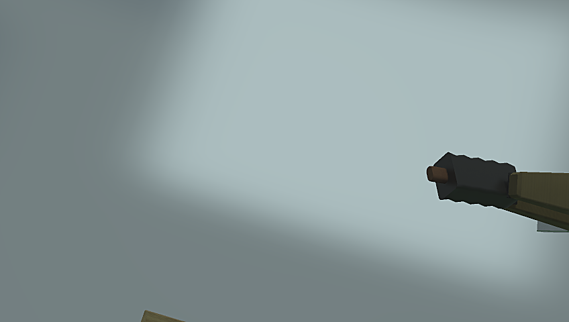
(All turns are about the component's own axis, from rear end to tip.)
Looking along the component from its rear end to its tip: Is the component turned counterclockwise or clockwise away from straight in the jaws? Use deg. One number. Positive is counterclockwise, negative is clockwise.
-26

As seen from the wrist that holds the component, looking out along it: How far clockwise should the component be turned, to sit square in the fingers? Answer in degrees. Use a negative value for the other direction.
-26

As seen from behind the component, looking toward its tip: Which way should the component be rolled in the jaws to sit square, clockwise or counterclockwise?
counterclockwise
